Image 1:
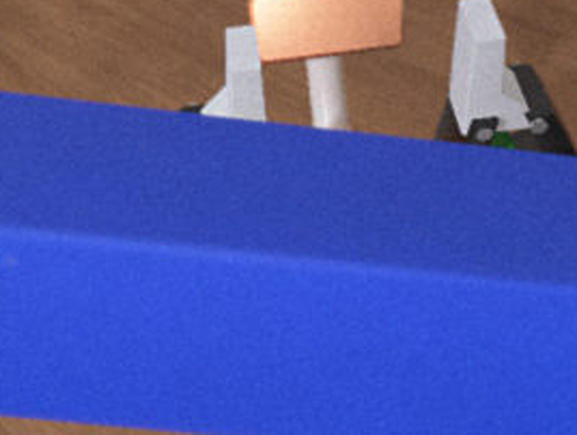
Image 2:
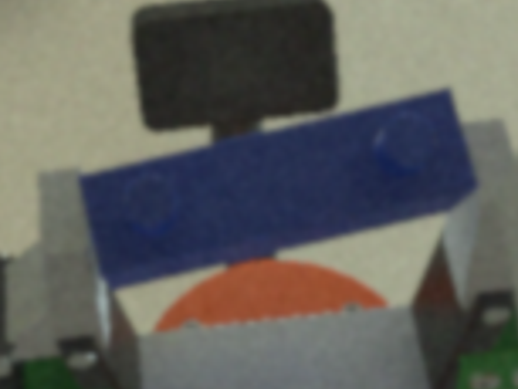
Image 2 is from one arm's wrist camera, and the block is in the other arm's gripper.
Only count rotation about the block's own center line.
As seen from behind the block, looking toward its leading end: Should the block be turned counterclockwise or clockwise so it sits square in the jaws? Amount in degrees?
7° counterclockwise

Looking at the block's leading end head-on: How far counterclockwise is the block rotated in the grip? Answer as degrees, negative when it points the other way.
7
